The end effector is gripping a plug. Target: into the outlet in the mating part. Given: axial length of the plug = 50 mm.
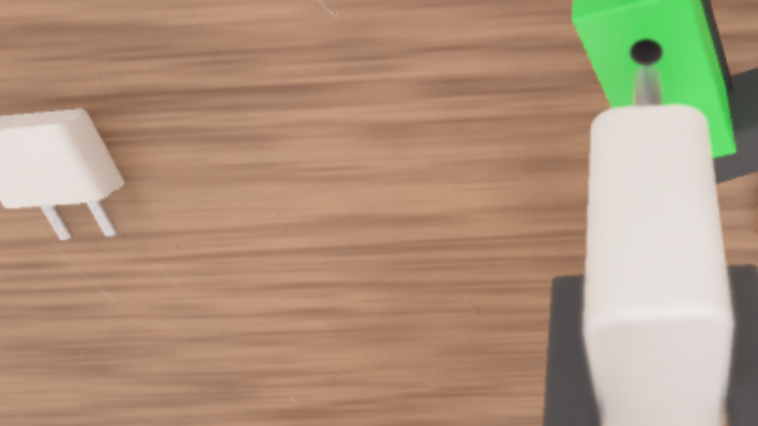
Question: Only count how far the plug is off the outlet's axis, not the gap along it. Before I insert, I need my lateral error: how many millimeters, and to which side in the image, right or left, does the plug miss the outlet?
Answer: 2.4 mm, left
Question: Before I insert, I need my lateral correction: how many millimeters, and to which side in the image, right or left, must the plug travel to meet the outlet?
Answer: 2.4 mm, right
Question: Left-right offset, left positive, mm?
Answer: 2.4 mm
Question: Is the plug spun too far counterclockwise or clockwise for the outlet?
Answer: Clockwise
